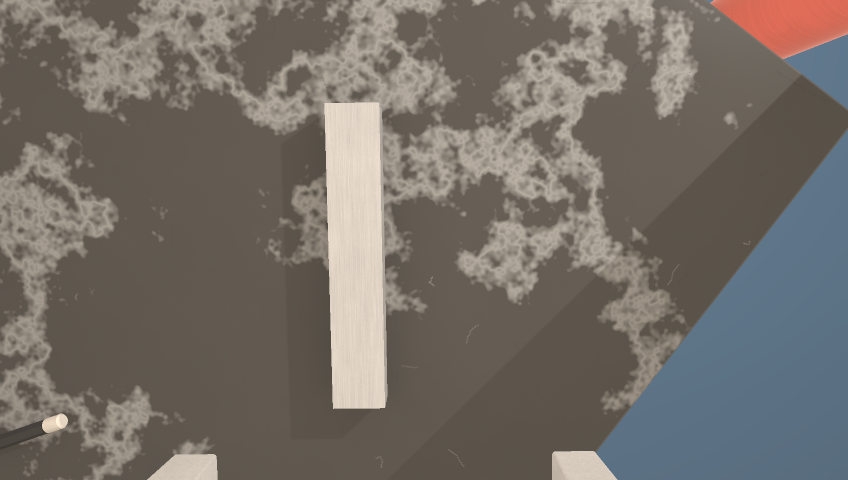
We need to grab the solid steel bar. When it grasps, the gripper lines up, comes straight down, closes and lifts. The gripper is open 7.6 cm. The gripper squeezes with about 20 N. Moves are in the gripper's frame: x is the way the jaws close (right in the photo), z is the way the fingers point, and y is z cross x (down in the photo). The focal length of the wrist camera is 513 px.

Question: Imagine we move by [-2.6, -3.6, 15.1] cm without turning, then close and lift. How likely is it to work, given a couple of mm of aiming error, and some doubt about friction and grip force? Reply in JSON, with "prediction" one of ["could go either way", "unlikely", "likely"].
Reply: {"prediction": "likely"}
